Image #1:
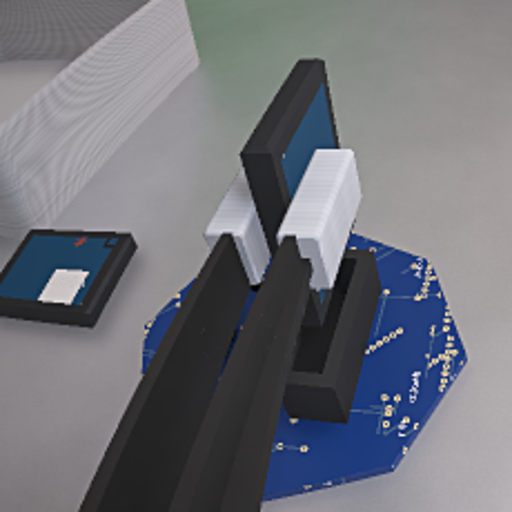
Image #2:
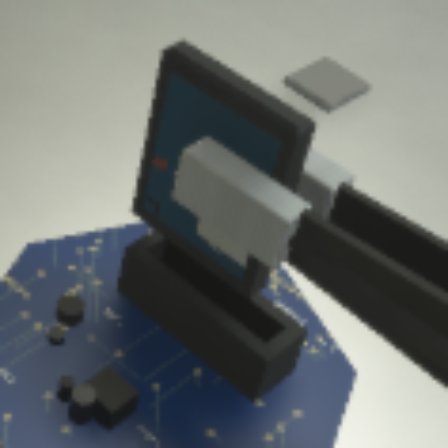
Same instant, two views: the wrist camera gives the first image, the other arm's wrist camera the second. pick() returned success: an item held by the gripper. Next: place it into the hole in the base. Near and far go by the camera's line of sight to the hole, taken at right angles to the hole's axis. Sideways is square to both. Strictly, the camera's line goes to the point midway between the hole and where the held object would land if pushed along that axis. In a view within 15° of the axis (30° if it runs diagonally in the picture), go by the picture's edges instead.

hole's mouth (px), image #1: (326, 311)
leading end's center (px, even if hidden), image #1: (327, 272)
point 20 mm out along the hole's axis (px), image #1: (308, 252)
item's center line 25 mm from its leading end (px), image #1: (306, 194)
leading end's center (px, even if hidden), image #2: (196, 251)
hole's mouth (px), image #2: (214, 287)
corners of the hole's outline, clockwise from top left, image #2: (145, 249), (167, 236), (286, 327), (265, 343)
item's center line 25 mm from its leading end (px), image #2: (215, 172)
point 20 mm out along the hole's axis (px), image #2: (230, 226)
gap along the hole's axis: 6.3 mm
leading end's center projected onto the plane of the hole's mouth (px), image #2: (191, 270)
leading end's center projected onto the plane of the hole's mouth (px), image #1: (332, 290)

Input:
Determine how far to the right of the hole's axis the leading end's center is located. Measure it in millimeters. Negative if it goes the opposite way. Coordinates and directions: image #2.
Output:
-6.3

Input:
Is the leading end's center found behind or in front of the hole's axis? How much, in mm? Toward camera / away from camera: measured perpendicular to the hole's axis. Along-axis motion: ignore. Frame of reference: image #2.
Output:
3.7 mm behind

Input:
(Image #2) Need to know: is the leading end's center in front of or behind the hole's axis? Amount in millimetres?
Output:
3.7 mm behind

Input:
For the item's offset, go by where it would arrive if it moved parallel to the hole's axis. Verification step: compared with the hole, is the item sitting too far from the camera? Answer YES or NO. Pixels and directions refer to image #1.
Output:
YES

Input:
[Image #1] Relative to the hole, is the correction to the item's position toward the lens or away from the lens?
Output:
Toward the lens
